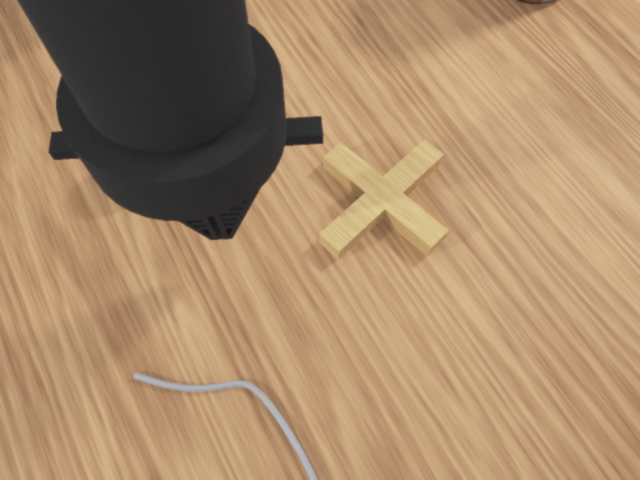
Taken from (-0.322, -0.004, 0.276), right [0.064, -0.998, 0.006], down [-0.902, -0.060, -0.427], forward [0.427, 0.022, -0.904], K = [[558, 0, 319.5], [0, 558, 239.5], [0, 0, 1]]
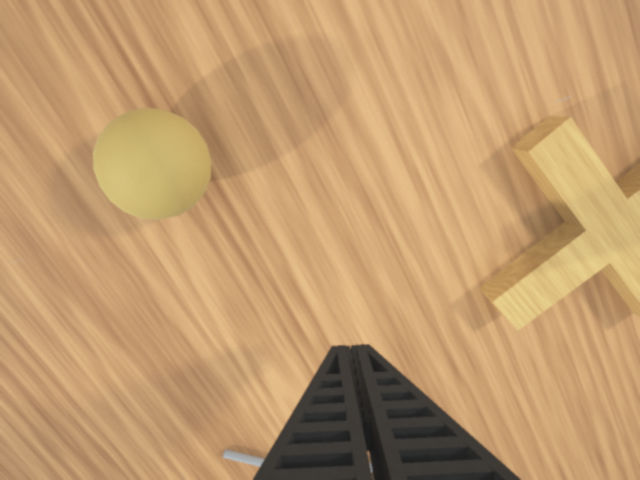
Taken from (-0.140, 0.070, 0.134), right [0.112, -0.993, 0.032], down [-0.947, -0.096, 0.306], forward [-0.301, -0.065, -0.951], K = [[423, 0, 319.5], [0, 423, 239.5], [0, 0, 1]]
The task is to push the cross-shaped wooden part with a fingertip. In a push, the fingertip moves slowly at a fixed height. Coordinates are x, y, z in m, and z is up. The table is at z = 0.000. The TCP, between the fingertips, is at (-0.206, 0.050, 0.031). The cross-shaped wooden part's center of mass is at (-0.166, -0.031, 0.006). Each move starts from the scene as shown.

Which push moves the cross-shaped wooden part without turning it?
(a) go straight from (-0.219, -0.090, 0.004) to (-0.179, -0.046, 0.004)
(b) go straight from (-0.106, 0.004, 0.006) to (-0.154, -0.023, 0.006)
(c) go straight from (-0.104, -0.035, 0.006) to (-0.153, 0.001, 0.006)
(a)

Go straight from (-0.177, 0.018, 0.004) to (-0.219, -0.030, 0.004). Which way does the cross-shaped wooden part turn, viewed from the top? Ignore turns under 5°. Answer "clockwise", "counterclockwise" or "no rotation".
counterclockwise

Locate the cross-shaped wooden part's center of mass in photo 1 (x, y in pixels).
(382, 197)

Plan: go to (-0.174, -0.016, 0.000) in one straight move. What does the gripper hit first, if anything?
The cross-shaped wooden part

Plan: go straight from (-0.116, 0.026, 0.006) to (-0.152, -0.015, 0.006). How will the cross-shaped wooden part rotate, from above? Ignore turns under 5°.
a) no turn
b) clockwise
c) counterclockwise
a

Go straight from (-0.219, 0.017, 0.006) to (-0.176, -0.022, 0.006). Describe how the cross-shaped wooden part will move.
It slides along with almost no turn.

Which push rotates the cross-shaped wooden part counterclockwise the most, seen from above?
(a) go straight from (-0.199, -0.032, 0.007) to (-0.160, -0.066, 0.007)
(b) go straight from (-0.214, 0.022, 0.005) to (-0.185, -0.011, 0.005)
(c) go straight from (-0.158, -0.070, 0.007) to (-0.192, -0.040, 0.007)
(a)

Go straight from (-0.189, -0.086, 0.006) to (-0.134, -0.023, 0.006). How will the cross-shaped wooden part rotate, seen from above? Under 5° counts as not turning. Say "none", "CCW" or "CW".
CCW

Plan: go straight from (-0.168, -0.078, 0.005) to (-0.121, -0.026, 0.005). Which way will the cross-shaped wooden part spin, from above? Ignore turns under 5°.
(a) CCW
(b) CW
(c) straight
a
